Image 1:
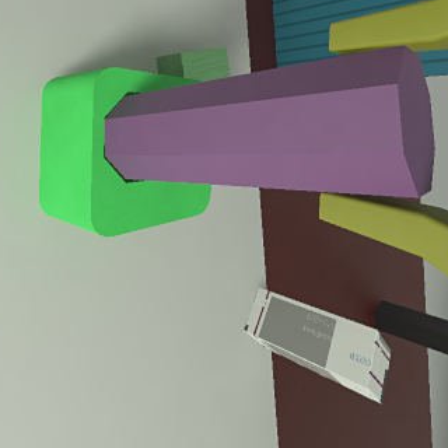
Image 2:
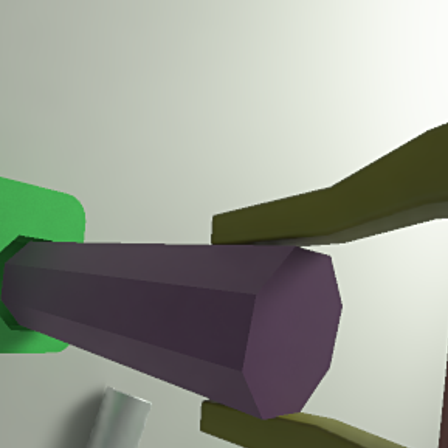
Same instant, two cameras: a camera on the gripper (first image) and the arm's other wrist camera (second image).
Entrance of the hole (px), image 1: (141, 136)
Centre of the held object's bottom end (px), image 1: (138, 137)
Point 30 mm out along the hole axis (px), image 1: (191, 138)
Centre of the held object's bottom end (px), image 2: (39, 285)
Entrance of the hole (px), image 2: (32, 284)
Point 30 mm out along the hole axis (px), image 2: (74, 287)
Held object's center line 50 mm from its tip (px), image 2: (119, 300)
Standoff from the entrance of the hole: 1.3 mm
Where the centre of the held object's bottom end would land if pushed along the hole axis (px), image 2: (38, 285)
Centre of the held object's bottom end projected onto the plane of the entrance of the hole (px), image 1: (136, 137)

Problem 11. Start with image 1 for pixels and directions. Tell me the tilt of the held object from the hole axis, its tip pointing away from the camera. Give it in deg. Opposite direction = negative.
0

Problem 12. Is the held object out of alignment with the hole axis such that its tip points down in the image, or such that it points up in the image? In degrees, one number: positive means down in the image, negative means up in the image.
4

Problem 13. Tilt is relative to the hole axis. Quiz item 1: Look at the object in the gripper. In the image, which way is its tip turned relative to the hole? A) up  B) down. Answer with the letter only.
B

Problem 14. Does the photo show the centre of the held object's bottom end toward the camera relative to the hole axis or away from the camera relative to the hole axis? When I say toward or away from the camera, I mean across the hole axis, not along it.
Toward

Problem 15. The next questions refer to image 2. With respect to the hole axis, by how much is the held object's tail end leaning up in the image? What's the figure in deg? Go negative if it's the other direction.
-4

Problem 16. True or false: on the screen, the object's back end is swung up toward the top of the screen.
False
